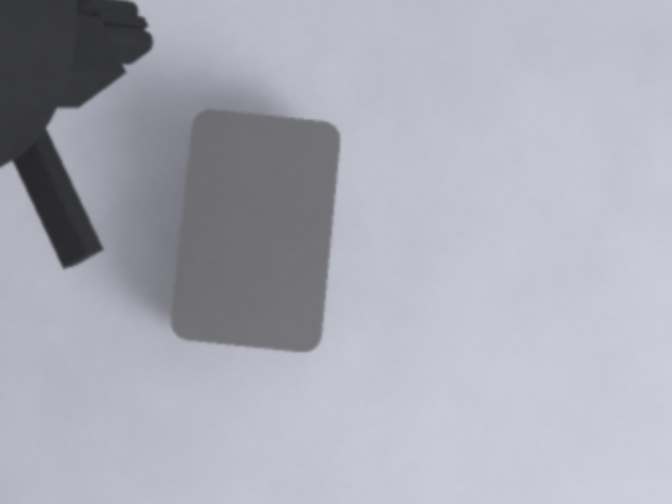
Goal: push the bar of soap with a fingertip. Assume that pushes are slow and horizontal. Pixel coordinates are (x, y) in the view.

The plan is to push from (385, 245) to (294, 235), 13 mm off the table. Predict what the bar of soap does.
It slides along with almost no turn.
